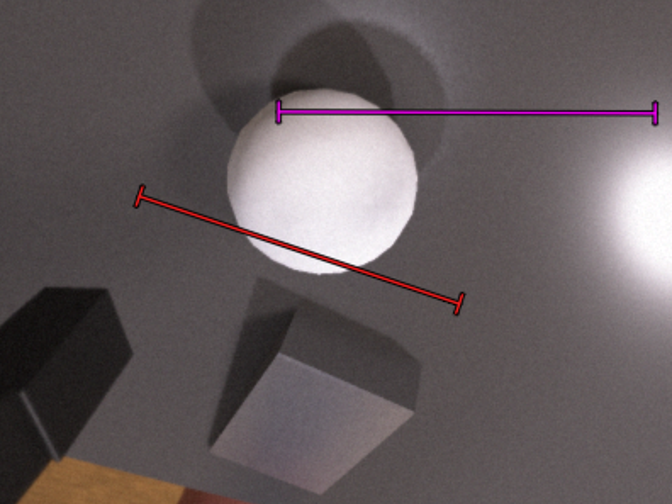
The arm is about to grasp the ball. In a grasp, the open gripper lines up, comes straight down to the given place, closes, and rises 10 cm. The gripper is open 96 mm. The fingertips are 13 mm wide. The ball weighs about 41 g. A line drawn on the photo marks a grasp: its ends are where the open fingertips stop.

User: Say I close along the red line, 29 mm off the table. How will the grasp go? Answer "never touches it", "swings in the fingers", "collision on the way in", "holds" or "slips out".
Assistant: slips out
